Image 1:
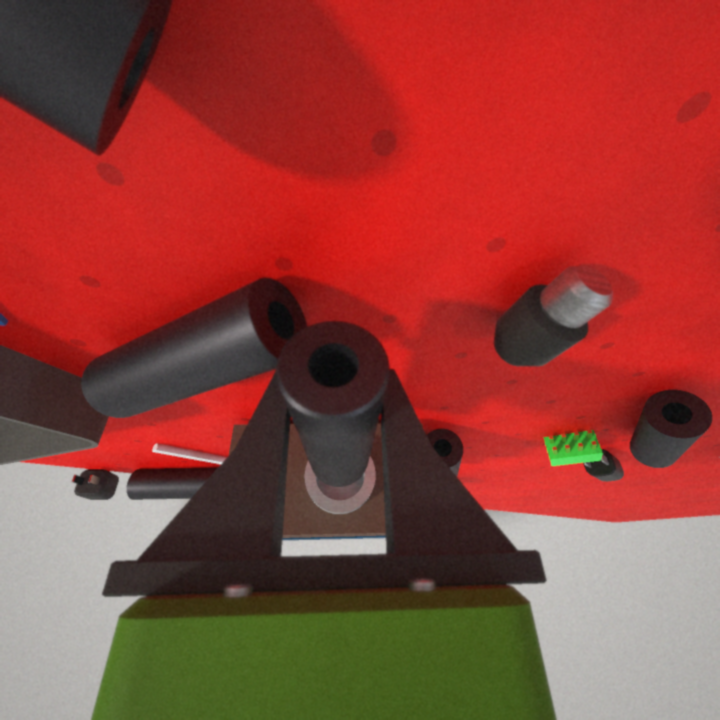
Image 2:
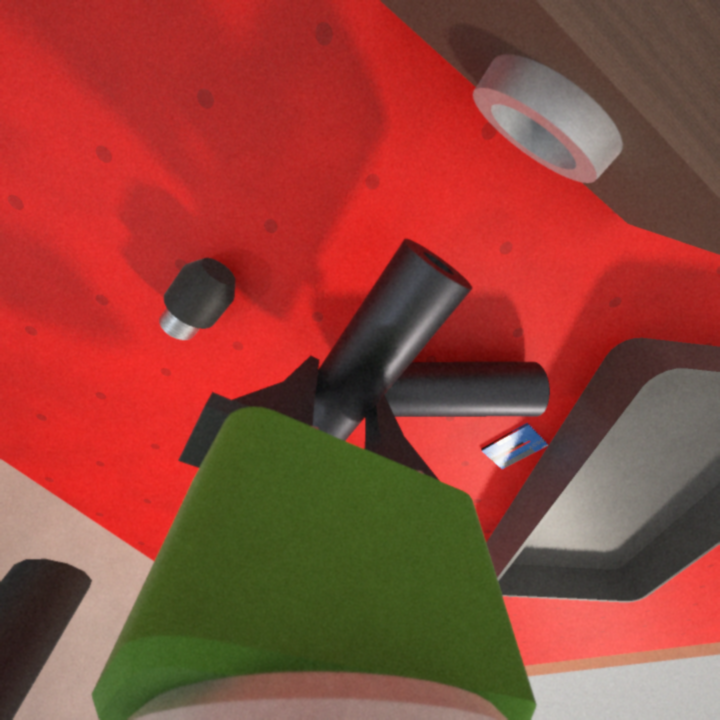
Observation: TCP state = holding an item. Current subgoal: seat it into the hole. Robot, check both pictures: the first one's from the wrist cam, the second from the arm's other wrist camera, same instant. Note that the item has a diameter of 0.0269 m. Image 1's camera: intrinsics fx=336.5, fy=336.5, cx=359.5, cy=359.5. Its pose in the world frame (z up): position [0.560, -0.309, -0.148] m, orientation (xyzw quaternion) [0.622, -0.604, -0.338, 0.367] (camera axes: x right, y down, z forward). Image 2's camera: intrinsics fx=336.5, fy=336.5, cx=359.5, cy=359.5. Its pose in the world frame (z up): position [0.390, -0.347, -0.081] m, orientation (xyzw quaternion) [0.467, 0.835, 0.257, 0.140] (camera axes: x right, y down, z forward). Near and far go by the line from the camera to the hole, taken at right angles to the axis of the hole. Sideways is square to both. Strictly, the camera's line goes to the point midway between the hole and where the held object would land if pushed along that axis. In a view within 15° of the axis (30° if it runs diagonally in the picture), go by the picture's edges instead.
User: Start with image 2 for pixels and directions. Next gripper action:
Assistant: It's lined up and straight, so push it straight in.
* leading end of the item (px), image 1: (339, 455)
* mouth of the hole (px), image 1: (340, 474)
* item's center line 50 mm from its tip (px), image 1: (336, 416)
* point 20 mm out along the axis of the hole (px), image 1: (339, 465)
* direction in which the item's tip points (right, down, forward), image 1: [-0.04, 0.50, 0.86]
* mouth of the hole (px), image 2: (532, 138)
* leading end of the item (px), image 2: (438, 263)
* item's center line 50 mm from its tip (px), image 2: (357, 372)
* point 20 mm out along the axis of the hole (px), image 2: (479, 208)
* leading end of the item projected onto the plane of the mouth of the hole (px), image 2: (532, 138)
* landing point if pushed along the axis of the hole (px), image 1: (340, 474)
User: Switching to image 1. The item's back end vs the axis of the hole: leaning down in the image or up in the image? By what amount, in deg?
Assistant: 0°
